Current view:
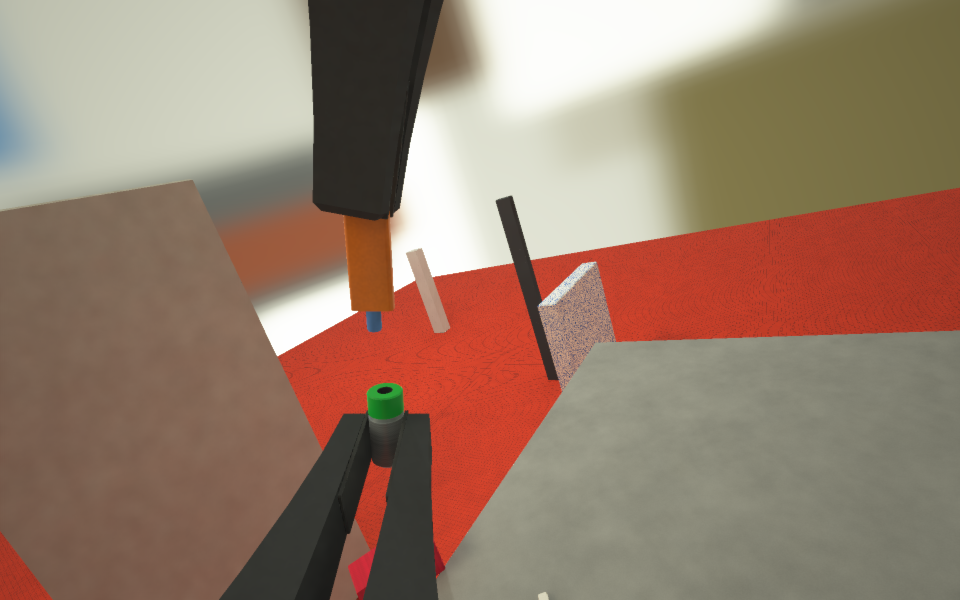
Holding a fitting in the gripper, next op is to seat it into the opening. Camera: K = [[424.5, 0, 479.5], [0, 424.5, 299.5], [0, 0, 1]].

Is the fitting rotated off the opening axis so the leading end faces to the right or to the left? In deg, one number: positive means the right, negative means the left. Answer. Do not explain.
0

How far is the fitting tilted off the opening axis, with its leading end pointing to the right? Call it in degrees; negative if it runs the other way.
0

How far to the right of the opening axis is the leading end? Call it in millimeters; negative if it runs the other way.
-2

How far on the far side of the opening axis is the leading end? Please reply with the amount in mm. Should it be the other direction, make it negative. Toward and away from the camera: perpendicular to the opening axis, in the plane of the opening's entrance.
-13

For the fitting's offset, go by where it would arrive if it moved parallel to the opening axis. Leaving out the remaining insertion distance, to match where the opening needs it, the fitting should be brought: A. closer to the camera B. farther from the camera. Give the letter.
B
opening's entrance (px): [384, 390]
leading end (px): [374, 330]
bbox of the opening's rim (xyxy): [377, 387, 392, 393]
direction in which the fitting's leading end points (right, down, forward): [0.00, 0.96, 0.27]
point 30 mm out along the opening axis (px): [378, 292]

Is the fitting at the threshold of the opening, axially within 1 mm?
no
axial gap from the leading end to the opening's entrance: 23 mm
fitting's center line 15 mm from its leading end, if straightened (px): [370, 271]
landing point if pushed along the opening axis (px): [380, 413]
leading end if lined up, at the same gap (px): [379, 314]
